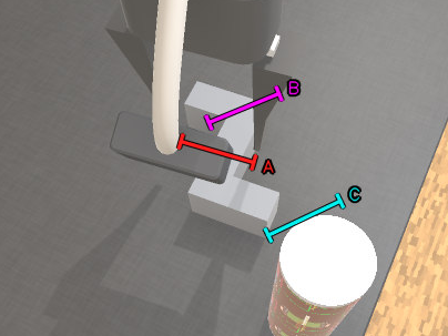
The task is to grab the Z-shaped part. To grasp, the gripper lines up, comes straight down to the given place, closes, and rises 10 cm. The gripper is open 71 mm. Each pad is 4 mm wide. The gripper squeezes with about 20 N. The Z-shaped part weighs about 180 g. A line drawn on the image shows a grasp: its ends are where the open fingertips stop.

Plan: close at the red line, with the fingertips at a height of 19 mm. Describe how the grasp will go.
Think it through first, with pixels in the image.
Open fingertips: (180, 141) and (253, 162)
Way in: clear.
The fingers overlap it by 15 mm from their tips.
Width at the pads: 28 mm
Once gripped, the pads press on it head-on.
Weight: about 180 g
Center of mass: (230, 157), 2 mm horizontally from the middle of where it's gripped
The pads can hold that.
Answer: It's held firmly, and lifts cleanly.
